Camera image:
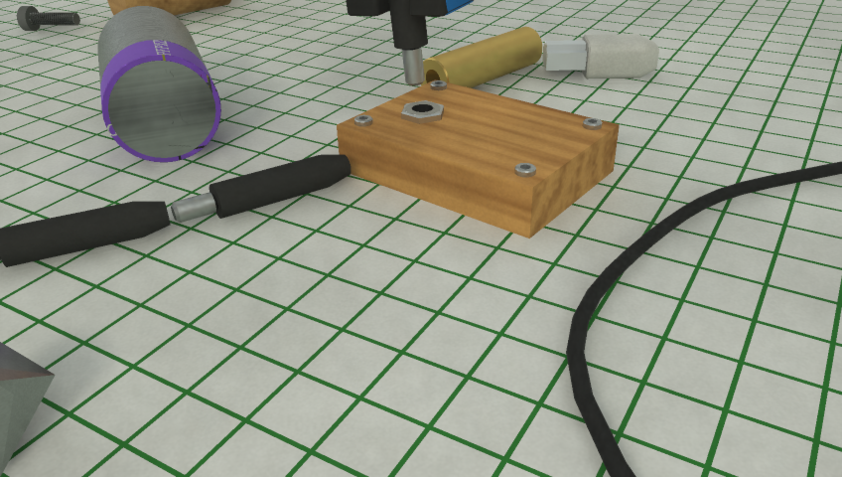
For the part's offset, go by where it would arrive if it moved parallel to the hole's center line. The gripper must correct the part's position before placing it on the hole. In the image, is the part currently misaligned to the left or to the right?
To the left
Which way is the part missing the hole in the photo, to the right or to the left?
It's missing it to the left.
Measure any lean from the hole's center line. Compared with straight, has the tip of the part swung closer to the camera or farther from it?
closer
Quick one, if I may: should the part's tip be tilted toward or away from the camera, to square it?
Away
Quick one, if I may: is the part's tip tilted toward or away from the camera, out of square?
Toward
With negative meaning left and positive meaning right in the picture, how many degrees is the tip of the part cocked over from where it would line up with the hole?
5°
